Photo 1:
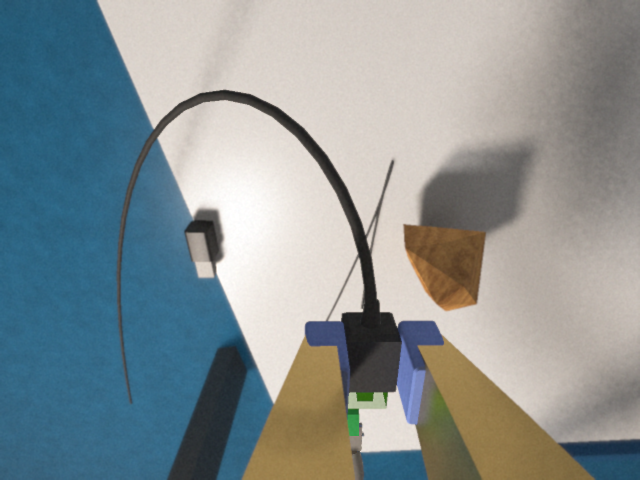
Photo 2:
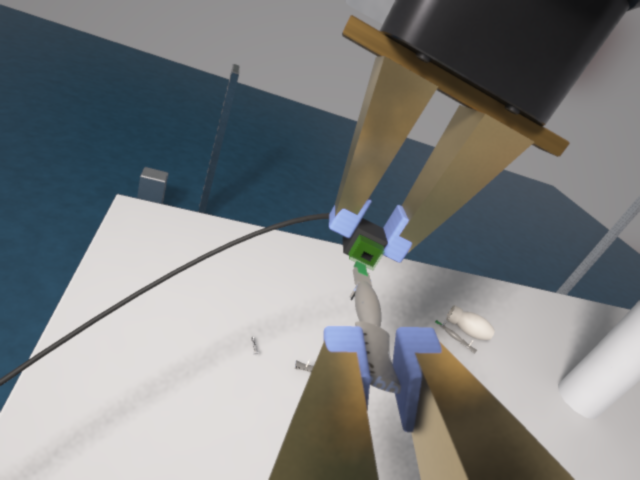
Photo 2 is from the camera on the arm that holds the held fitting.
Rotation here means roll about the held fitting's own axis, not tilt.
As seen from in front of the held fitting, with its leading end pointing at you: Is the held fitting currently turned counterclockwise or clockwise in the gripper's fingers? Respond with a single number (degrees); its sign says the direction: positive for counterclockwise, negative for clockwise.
+25
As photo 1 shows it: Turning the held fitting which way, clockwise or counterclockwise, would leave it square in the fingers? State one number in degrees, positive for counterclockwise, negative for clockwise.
-25
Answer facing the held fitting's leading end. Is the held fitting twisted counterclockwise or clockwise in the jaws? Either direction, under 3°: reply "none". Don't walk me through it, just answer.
counterclockwise
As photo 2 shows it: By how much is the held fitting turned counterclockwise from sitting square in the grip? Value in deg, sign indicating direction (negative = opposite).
-25
